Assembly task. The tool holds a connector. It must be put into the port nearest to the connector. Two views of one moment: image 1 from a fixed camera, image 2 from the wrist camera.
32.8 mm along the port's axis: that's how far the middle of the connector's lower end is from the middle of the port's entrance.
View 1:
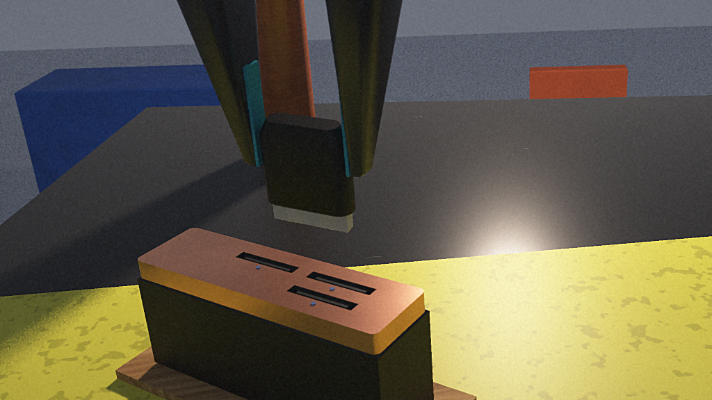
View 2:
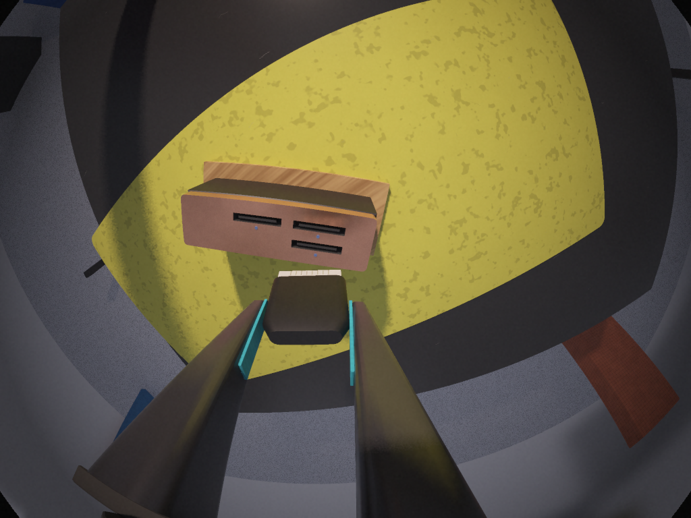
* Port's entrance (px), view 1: (321, 297)
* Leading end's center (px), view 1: (313, 222)
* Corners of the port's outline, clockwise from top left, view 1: (286, 291), (294, 285), (358, 304), (350, 310)
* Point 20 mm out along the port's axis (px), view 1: (316, 252)
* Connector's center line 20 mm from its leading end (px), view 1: (308, 176)
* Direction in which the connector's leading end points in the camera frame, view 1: [0.06, 0.86, 0.50]
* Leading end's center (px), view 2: (310, 274)
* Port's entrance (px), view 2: (316, 247)
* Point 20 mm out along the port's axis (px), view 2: (312, 262)
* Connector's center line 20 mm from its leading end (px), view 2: (307, 300)
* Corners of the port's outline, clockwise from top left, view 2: (291, 239), (342, 247), (341, 254), (291, 247)
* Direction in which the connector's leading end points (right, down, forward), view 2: [-0.06, -0.53, 0.84]
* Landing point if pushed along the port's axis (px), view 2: (316, 247)
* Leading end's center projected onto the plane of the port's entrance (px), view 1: (321, 297)
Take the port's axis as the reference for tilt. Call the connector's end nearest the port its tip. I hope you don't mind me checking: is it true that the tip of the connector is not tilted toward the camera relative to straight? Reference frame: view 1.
Yes
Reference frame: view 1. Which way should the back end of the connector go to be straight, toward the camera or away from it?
Away from the camera, by 6°.
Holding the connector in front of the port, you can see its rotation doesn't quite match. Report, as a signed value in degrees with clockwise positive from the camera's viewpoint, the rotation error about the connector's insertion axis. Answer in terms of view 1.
-9 degrees
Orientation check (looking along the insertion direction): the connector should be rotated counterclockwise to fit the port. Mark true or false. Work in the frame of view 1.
False
